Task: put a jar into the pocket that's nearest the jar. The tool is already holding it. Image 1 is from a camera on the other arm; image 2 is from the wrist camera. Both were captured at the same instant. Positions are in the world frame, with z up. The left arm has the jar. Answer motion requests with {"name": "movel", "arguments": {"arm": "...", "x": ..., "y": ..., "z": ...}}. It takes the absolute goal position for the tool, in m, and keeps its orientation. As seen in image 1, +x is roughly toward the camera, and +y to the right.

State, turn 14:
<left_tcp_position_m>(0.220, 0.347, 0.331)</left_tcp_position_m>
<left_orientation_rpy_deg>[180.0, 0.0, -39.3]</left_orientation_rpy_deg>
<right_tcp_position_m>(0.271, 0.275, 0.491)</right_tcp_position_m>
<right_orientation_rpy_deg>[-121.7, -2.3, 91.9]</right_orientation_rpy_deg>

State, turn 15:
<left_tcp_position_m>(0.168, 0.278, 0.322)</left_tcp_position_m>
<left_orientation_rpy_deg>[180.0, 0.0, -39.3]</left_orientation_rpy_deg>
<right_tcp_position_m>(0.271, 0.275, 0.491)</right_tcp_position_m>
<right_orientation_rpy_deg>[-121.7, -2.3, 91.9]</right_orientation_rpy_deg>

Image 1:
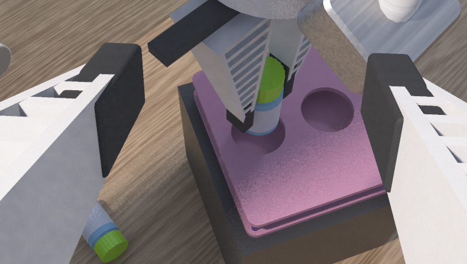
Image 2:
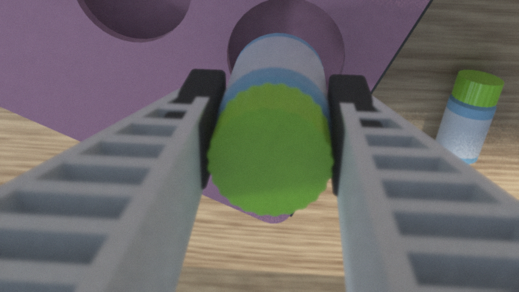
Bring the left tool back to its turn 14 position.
{"name": "movel", "arguments": {"arm": "left", "x": 0.220, "y": 0.347, "z": 0.331}}
